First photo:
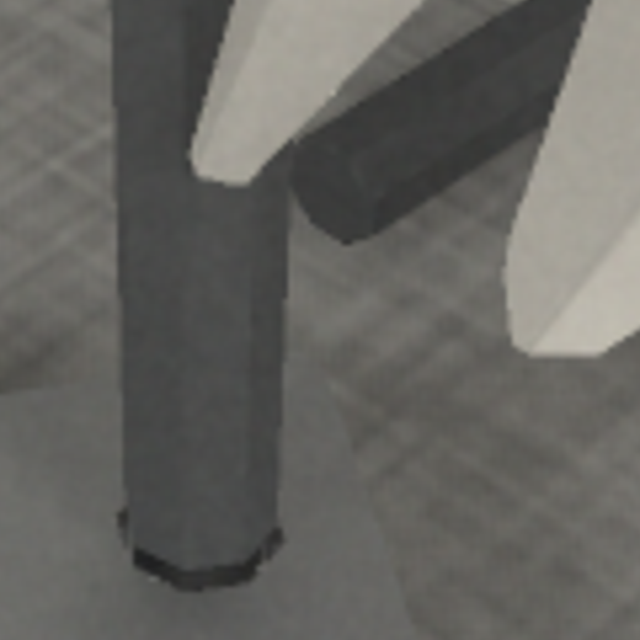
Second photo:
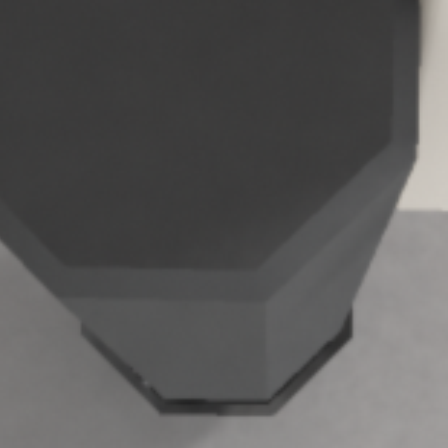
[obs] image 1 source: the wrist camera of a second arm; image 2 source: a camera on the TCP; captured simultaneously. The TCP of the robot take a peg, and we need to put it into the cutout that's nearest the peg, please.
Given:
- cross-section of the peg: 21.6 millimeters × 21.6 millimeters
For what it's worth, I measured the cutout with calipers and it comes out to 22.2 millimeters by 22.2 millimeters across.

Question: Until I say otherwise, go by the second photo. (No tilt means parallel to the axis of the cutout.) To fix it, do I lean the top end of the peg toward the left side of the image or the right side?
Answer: Right side
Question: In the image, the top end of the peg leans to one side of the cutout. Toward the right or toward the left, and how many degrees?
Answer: Toward the left, 3.4°
